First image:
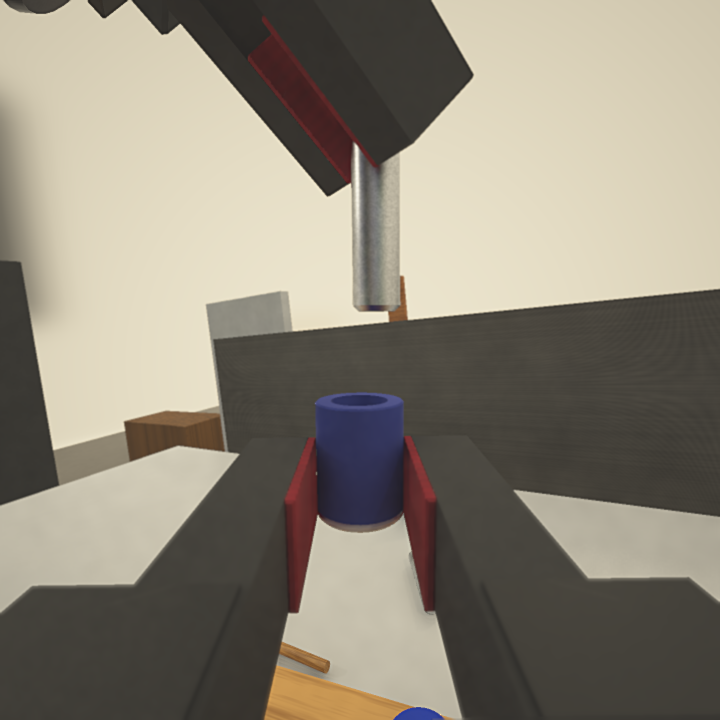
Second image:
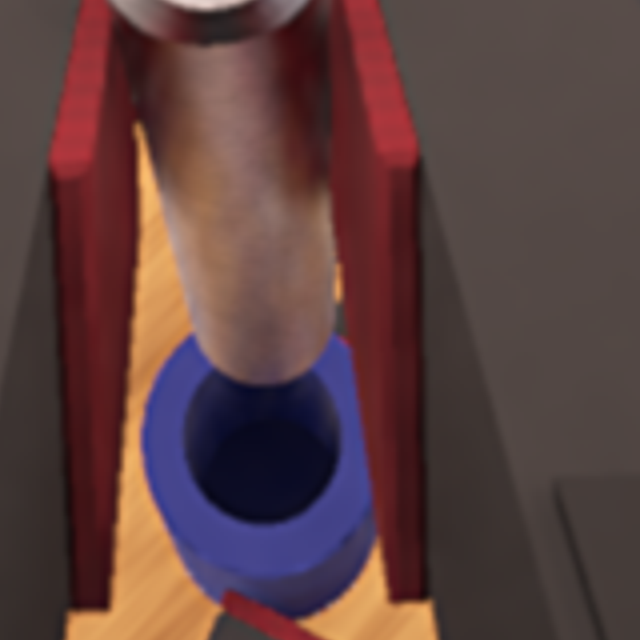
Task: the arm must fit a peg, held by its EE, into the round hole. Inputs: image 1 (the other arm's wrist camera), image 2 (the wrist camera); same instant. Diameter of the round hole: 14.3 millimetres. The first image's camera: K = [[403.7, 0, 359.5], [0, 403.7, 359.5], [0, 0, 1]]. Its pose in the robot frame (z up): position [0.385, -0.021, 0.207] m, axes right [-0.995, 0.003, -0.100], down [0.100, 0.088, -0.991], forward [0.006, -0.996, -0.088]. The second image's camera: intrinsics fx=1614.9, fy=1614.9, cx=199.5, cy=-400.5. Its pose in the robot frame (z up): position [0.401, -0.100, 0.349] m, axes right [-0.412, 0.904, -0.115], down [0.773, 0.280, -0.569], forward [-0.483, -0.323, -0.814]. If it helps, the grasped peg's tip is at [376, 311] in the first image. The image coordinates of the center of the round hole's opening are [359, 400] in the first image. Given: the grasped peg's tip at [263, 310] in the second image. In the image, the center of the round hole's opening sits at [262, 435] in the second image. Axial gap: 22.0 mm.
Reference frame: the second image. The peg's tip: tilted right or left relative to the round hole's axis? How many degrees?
0°
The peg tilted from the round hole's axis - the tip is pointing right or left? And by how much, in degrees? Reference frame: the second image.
0°
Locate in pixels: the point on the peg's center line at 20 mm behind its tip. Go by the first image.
[375, 228]
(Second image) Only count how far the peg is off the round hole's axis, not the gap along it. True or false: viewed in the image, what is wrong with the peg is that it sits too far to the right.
True
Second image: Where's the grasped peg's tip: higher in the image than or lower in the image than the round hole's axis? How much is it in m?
0.0044 m higher
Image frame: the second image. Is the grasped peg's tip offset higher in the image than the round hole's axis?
Yes
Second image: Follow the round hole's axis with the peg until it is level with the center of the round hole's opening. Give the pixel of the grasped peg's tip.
[273, 381]
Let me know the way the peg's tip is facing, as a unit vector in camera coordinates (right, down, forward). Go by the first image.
[0.01, 1.00, 0.09]
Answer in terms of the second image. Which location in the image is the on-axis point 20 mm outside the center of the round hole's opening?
[251, 376]
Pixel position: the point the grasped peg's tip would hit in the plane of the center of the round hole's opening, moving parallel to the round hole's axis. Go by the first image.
[377, 399]
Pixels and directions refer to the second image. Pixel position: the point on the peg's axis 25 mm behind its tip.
[248, 203]
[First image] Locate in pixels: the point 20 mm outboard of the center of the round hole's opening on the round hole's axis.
[358, 319]
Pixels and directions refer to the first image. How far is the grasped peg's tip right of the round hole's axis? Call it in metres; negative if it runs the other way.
0.0045
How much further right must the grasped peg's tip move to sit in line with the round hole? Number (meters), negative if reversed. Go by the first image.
-0.0045
